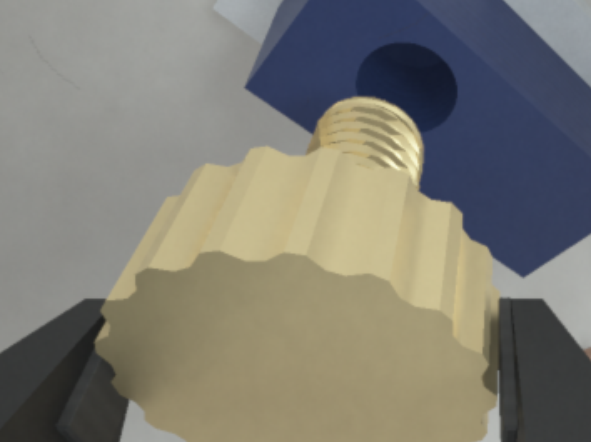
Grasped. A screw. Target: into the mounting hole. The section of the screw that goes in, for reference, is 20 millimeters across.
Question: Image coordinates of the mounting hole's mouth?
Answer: (406, 90)

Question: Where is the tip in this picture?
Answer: (370, 144)

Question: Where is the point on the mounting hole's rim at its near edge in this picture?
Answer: (415, 43)

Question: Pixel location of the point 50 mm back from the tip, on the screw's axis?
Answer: (311, 361)

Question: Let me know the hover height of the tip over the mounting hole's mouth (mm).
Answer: 19 mm

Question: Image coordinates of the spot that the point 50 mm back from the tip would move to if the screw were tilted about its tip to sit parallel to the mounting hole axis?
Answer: (328, 376)

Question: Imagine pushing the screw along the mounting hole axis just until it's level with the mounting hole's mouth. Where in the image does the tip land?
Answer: (381, 86)

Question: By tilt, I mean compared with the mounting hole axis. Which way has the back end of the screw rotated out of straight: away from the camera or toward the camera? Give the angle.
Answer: Toward the camera, 3°

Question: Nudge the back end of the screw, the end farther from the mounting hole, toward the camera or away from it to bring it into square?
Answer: Away from it

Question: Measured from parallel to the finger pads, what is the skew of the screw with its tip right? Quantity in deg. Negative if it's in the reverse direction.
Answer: 3

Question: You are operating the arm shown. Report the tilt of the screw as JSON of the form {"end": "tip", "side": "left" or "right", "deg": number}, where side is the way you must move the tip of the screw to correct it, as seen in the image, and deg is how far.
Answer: {"end": "tip", "side": "left", "deg": 3}
